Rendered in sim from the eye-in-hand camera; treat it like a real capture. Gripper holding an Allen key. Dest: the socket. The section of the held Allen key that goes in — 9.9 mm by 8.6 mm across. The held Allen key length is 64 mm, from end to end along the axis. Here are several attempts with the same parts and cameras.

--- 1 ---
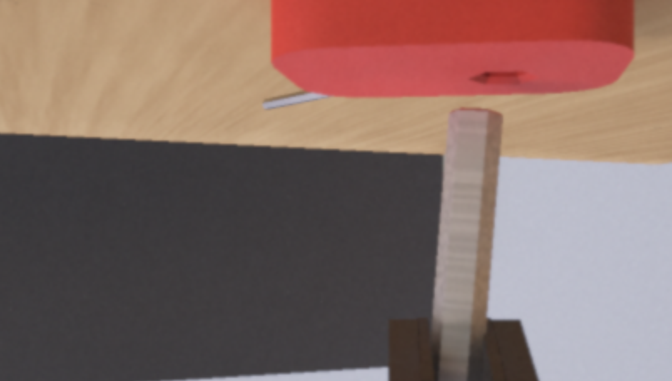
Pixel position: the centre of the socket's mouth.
x=503, y=78
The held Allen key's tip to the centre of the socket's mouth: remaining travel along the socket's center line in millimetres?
6 mm

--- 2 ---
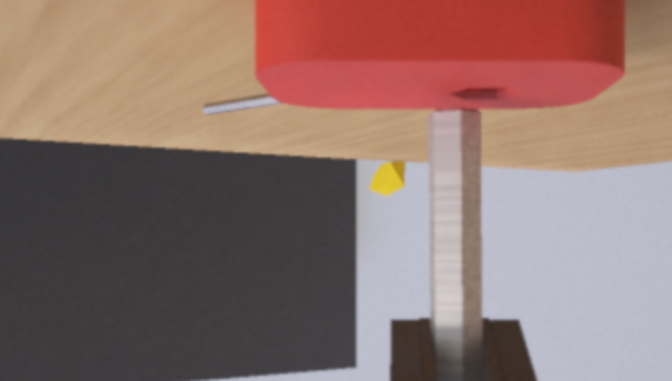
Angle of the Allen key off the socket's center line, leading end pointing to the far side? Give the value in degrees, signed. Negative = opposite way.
-1.9
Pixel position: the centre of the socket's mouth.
x=484, y=93
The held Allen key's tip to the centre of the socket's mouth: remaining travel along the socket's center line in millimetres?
3 mm

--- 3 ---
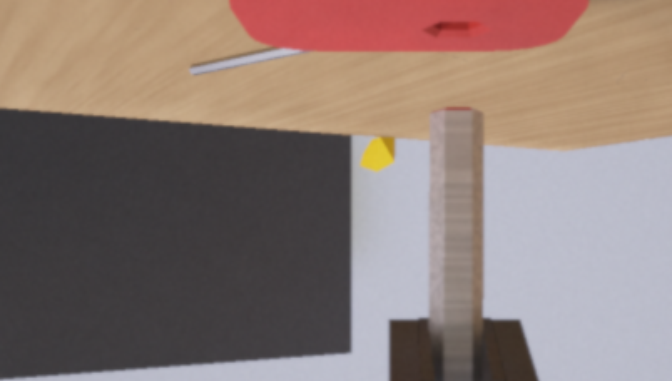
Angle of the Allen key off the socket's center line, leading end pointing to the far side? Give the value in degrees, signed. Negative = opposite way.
0.0
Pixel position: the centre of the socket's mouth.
x=456, y=30
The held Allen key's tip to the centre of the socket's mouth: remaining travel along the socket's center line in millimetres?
15 mm

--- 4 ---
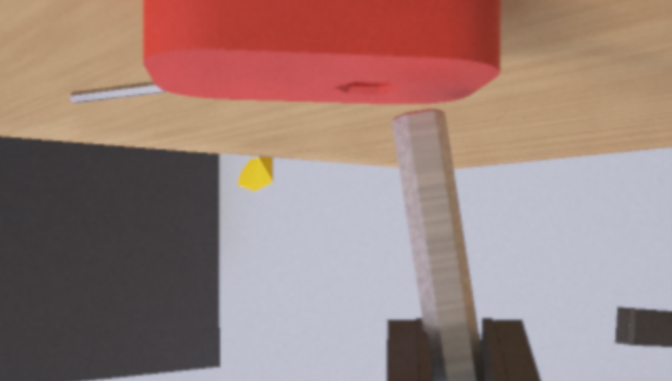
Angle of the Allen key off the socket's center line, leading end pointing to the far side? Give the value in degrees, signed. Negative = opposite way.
-0.2
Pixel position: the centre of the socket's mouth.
x=368, y=88
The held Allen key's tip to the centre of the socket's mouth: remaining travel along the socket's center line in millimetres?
5 mm

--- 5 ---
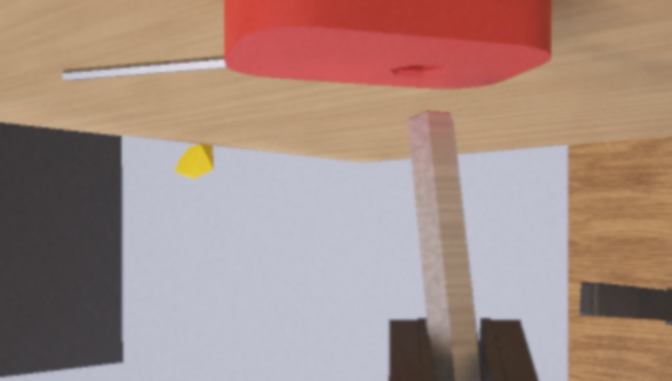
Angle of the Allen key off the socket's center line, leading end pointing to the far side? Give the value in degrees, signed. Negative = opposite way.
14.7
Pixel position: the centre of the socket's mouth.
x=419, y=71
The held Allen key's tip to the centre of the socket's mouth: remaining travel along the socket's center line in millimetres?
10 mm

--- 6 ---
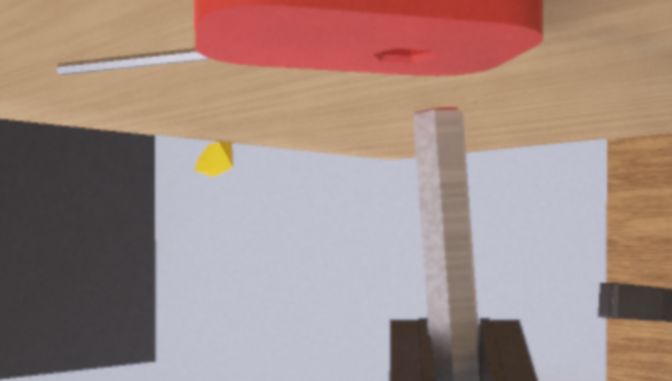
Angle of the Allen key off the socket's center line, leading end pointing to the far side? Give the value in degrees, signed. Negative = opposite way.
0.9
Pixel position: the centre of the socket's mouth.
x=404, y=56
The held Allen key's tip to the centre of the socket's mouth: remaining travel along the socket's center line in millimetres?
11 mm

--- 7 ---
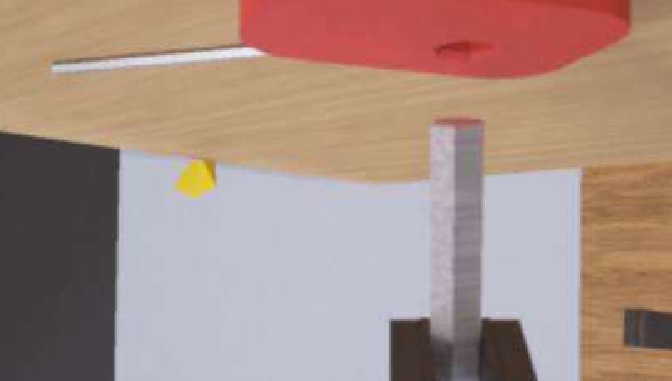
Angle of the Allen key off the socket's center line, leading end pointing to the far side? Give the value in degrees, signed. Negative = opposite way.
-18.2
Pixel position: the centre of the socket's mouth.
x=467, y=51
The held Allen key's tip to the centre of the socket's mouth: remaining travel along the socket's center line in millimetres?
12 mm
